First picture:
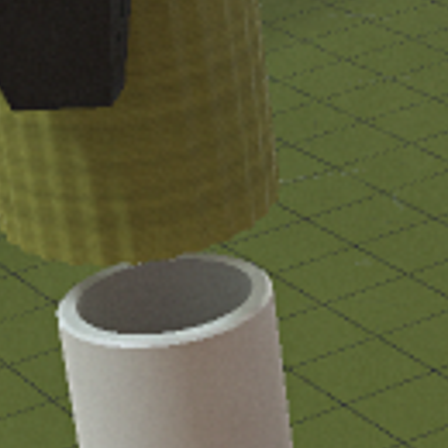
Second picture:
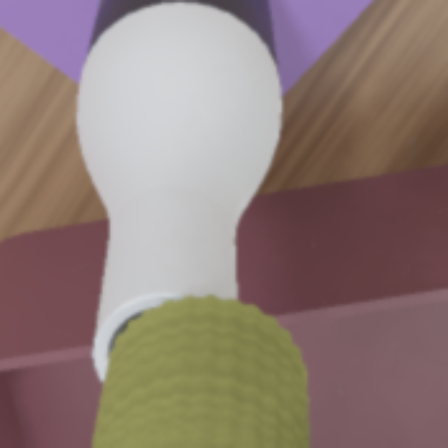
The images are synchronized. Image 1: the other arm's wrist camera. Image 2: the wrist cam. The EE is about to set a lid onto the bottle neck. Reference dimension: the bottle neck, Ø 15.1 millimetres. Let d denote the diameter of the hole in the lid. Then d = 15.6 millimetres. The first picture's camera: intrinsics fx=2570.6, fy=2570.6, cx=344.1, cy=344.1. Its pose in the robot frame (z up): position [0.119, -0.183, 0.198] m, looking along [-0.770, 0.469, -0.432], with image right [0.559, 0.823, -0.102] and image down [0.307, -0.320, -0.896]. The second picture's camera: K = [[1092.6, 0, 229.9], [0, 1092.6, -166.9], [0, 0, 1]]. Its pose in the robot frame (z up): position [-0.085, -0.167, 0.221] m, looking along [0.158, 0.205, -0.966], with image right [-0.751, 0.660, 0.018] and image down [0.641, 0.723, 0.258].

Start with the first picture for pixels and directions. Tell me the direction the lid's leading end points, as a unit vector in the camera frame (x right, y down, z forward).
[0.10, 0.88, 0.47]

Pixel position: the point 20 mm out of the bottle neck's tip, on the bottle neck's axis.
(124, 22)

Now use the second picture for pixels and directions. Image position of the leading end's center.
(206, 379)

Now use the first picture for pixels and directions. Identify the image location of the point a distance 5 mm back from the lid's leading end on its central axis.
(130, 136)

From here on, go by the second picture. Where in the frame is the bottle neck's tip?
(166, 356)

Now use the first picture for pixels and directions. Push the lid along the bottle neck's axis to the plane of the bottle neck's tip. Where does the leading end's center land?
(150, 271)

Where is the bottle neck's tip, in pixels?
(164, 295)

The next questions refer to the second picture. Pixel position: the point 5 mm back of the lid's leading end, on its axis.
(203, 419)

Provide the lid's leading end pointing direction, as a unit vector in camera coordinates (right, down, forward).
[0.03, -0.27, 0.96]

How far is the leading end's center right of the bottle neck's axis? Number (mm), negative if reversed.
+4.1

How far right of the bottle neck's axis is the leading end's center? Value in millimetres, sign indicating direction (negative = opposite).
+4.1

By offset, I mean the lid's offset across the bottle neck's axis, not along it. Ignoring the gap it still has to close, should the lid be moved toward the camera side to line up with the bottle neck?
No

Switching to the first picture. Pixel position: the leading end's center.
(139, 201)

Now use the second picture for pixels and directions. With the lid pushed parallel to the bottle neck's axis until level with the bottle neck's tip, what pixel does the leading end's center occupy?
(206, 341)

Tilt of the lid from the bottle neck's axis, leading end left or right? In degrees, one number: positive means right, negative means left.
+3

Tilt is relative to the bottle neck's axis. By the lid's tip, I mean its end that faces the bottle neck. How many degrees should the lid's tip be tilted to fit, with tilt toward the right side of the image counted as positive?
-3°

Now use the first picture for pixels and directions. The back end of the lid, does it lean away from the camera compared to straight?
No

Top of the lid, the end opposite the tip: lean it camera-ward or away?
Away

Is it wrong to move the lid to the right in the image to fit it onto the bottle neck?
No

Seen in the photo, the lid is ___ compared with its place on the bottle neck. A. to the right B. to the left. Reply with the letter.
B
